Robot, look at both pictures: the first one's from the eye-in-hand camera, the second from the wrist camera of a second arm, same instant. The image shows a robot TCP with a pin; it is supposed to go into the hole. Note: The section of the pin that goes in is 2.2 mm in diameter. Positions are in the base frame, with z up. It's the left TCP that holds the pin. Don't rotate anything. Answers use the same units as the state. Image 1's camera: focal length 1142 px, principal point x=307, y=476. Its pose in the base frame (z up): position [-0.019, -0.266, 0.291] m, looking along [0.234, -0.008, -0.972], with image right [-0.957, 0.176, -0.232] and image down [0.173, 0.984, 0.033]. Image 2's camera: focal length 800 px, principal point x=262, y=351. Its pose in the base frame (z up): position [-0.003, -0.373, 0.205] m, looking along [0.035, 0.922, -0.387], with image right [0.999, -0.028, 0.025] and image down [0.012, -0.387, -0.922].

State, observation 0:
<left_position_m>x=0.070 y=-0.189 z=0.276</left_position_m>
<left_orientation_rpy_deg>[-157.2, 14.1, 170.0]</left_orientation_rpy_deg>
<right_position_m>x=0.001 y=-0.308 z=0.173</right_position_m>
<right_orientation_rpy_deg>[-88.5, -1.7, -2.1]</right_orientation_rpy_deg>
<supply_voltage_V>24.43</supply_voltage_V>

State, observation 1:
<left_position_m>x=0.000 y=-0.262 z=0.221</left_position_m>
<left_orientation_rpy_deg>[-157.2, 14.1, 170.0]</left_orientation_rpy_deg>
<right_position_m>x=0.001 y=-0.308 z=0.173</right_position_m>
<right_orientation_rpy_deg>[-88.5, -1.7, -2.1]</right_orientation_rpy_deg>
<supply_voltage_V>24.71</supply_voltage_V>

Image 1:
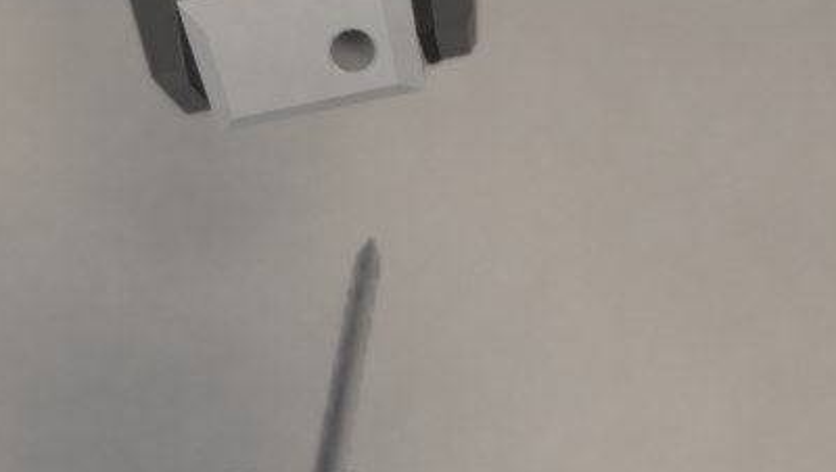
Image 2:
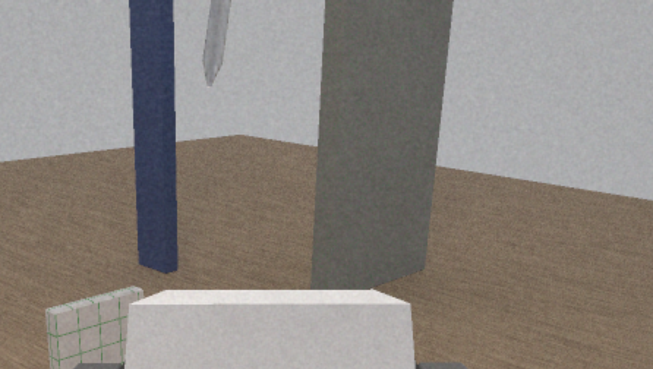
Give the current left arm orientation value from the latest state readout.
[-157.2, 14.1, 170.0]
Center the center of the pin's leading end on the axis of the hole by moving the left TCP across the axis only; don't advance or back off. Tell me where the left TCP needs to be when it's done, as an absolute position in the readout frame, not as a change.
x=0.001 y=-0.264 z=0.223
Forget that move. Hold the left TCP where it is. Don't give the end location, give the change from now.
x=0.000 y=0.000 z=0.000
